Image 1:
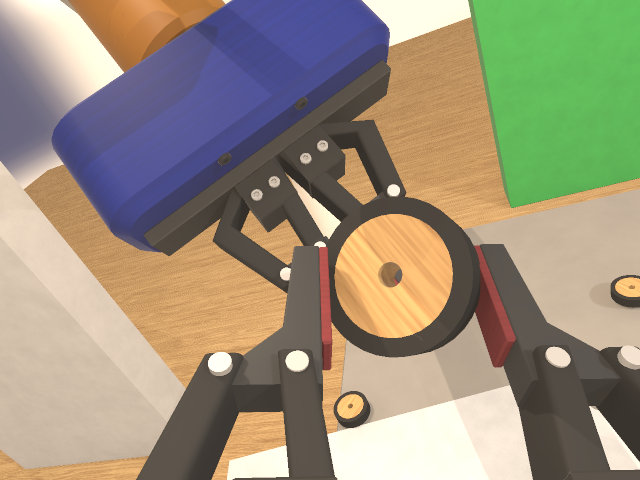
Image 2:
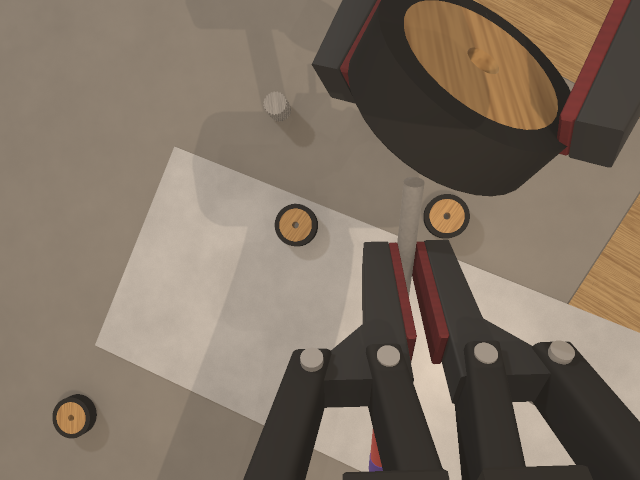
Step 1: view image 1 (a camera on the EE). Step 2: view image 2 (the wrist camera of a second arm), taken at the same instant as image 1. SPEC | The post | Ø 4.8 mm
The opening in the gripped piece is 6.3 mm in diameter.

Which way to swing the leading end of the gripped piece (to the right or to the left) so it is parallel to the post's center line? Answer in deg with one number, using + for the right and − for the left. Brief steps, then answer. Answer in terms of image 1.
Leading end at [405, 279]
10 mm back along its center line: [392, 275]
If it were straight, that would be at [413, 275]
The difference has a component of 19.8 px to the left
At about 4.01 px/mm, that's 19.8 / 4.01 = 4.9 mm
Its rear end leans asin(4.9 / 10) = 29° that way, so its leading end points to the right
Answer: -29
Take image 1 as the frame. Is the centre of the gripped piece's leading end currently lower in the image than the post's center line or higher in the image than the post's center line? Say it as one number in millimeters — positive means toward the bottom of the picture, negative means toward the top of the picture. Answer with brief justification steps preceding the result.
Leading end at [405, 279], post at [416, 308]
Gap along the axis ≈ 21.1 mm
Pushed straight on, it lands at [392, 285]
Its miss has a component of 23.3 px toward the top of the picture
Scale that way ≈ 3.24 px/mm
Offset = 23.3 / 3.24 = 7.2 mm
Answer: -7.2
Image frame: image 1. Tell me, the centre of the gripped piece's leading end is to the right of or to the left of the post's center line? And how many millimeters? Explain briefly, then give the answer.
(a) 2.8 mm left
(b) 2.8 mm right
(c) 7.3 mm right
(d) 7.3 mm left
Leading end at [405, 279], post at [416, 308]
Gap along the axis ≈ 21.1 mm
Pushed straight on, it lands at [392, 285]
Its miss has a component of 23.3 px to the left
Scale that way ≈ 3.2 px/mm
Offset = 23.3 / 3.2 = 7.3 mm
Answer: d
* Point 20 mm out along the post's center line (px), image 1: [432, 306]
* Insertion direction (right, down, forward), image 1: [-0.02, 0.17, 0.98]
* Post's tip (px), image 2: [414, 182]
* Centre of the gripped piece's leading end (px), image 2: [442, 112]
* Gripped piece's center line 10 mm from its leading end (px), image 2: [475, 70]
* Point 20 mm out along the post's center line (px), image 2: [424, 97]
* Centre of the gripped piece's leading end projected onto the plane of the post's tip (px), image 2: [428, 206]
